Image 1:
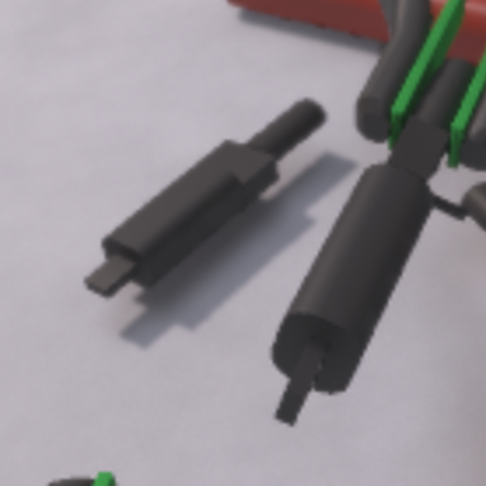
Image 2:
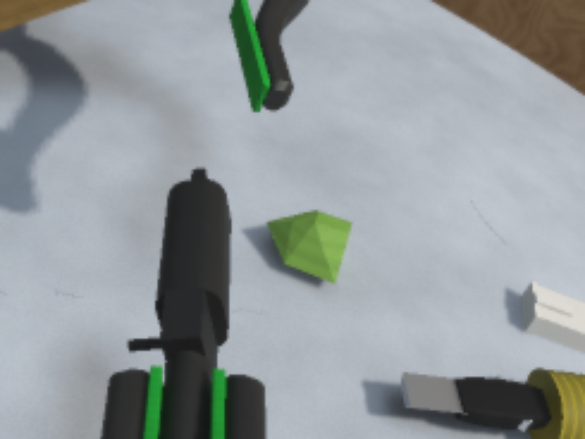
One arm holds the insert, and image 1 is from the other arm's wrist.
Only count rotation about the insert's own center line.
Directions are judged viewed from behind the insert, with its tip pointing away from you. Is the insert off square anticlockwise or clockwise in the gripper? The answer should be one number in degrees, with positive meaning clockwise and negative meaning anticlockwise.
-12.1
